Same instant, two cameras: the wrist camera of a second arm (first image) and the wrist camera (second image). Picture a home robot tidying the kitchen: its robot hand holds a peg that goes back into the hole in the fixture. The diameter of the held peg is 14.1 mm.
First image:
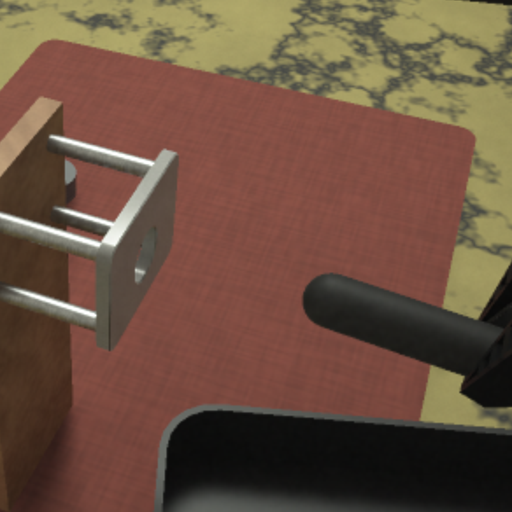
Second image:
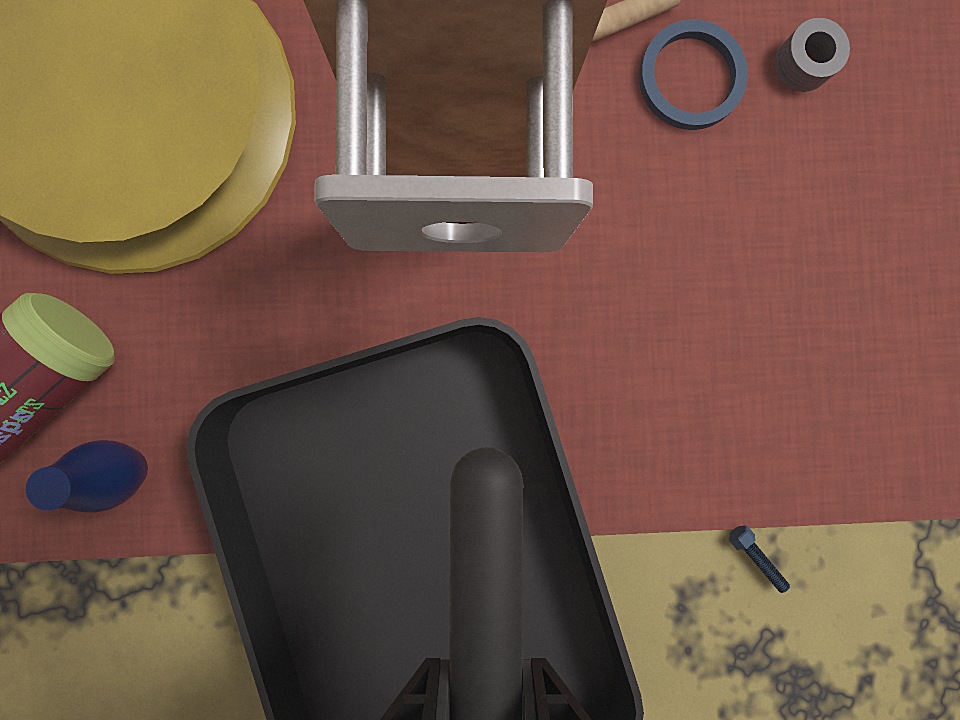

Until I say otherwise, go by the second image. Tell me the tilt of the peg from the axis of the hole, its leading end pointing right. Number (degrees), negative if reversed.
0

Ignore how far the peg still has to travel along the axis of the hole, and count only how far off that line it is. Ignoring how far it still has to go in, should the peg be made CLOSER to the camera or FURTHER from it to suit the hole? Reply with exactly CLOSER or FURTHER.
CLOSER

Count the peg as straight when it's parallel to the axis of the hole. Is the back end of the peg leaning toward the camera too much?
No

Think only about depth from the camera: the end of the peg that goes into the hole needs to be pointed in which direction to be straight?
Away from the camera
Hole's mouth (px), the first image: (146, 255)
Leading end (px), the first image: (304, 291)
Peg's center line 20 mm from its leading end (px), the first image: (381, 317)
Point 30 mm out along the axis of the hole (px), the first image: (256, 287)
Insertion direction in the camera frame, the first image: [-0.92, -0.29, 0.26]
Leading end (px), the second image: (486, 448)
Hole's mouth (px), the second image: (460, 233)
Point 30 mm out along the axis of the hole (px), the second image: (460, 389)
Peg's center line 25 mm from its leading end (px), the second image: (486, 577)
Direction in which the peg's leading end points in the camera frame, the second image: [0.00, -1.00, -0.02]
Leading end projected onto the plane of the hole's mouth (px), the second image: (486, 235)
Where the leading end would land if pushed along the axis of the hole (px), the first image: (153, 247)
